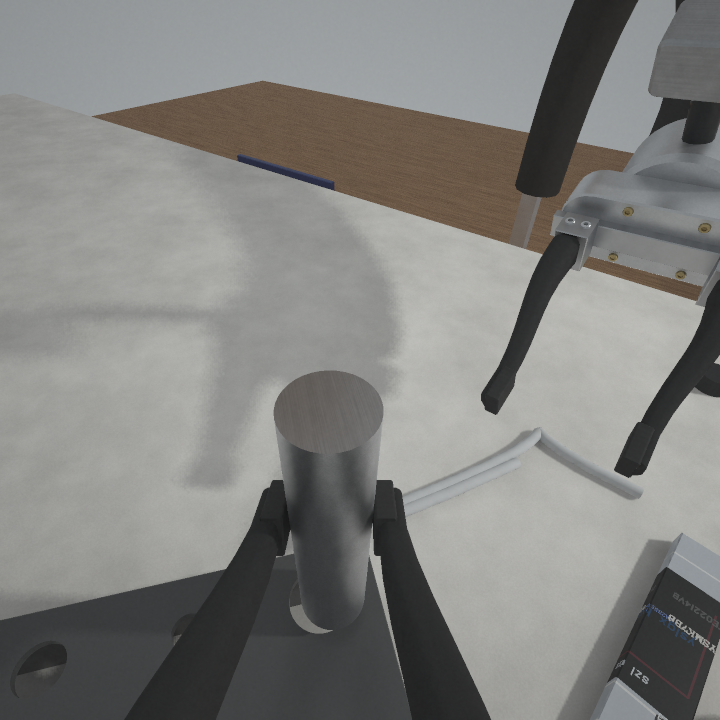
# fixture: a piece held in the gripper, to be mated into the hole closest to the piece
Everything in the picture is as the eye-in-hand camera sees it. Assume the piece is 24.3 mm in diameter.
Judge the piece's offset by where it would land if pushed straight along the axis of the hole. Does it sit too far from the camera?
No.
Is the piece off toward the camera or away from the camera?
toward the camera
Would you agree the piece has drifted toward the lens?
Yes
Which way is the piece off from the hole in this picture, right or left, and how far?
Right, 5 mm
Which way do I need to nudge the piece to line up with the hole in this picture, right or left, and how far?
Left, 5 mm
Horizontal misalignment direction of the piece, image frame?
right
